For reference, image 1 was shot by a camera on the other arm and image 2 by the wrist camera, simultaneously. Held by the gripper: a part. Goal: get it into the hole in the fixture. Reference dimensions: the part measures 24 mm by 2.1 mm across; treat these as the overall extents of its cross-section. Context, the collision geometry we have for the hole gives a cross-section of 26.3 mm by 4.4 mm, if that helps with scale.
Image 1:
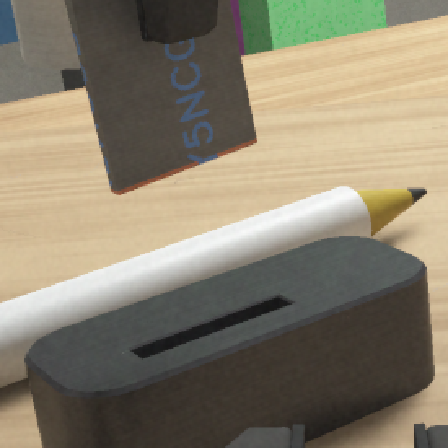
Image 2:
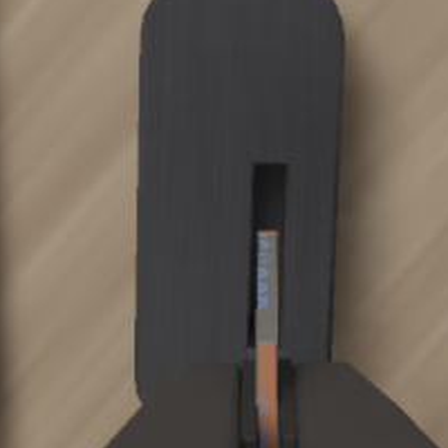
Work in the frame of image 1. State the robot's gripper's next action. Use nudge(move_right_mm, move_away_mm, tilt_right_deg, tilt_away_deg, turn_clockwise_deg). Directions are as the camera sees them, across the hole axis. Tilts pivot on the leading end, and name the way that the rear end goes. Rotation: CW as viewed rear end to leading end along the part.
nudge(0.5, 0.2, 4, 1, 2)
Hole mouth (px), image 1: (213, 324)
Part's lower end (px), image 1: (186, 167)
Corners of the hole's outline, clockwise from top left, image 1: (129, 348), (277, 294), (292, 302), (143, 357)
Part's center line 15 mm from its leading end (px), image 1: (165, 68)
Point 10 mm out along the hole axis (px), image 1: (204, 264)
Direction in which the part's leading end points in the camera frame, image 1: [0.16, 0.92, 0.37]
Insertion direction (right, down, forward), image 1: [0.10, 0.93, 0.35]
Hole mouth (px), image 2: (267, 258)
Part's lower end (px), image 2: (268, 325)
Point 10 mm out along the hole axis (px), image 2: (268, 281)
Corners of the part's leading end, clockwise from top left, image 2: (259, 231), (276, 231), (278, 416), (261, 416)
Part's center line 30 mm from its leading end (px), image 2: (268, 443)
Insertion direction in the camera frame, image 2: [0.00, -0.20, 0.98]
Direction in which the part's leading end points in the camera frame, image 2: [0.02, -0.26, 0.96]
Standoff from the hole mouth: 26 mm
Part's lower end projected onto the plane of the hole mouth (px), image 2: (266, 262)
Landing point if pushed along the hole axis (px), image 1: (210, 326)
